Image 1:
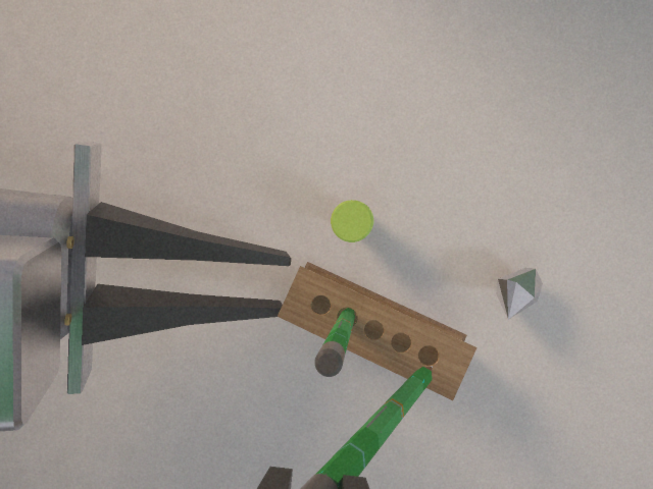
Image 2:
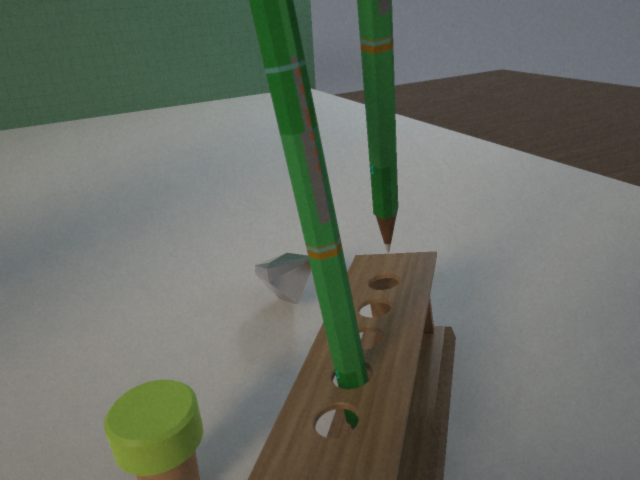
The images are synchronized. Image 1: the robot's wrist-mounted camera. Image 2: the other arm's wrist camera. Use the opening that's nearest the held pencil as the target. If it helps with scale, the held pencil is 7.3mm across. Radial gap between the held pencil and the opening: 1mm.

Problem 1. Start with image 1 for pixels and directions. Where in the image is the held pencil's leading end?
(431, 366)
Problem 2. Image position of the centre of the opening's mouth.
(428, 355)
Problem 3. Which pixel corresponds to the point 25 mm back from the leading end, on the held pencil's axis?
(419, 380)
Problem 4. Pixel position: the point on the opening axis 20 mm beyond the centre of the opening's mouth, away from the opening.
(435, 366)
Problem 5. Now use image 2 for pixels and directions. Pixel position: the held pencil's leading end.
(388, 251)
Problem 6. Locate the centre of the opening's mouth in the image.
(383, 281)
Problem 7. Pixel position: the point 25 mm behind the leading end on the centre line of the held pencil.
(384, 183)
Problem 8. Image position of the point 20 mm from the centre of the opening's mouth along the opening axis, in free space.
(373, 221)
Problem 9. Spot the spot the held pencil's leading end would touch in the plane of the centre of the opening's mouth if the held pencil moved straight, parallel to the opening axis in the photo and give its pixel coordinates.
(392, 279)
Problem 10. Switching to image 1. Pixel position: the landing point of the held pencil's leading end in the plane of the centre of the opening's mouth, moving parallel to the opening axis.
(428, 361)
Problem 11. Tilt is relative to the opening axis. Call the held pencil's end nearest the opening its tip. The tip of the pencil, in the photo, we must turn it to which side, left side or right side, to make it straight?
left
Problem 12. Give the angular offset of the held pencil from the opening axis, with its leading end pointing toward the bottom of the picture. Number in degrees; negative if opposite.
-0.5
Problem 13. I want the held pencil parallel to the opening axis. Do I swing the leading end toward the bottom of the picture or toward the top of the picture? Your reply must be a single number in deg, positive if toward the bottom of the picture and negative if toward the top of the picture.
0.5
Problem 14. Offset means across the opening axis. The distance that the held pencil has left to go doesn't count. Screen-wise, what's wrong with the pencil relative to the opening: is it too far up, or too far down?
It's too far down on the screen.
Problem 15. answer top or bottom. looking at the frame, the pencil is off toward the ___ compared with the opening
bottom
